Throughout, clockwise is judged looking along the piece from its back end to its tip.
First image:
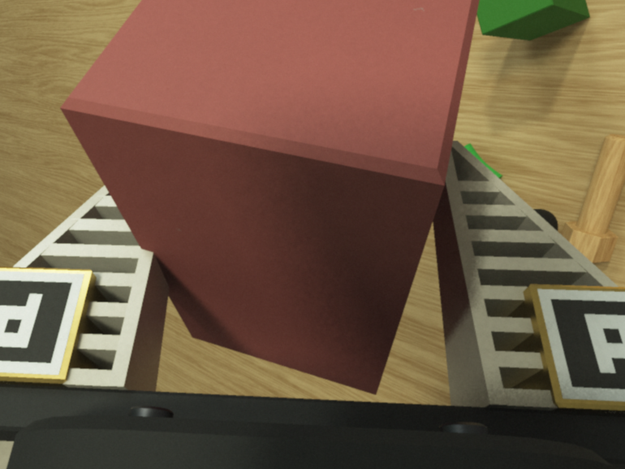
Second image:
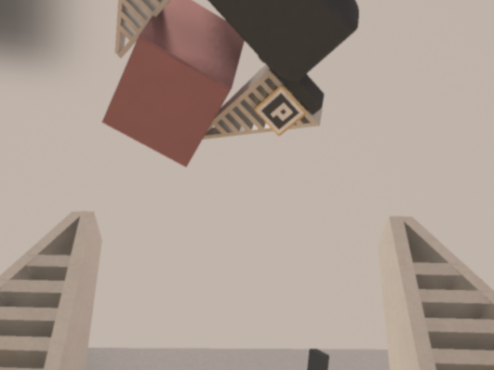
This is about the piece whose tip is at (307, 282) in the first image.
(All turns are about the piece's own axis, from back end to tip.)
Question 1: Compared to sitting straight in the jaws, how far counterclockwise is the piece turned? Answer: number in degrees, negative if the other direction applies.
-15.8
